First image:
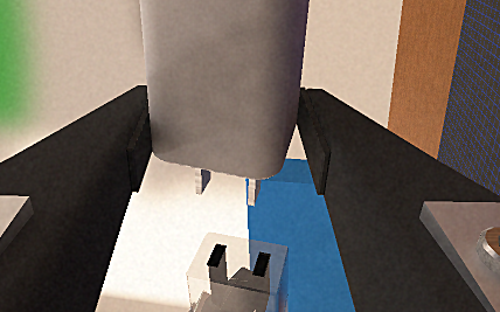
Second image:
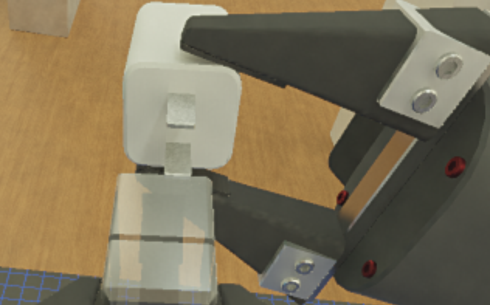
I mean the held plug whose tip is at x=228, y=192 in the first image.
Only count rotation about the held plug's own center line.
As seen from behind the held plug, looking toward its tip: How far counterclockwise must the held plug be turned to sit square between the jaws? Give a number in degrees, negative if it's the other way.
17
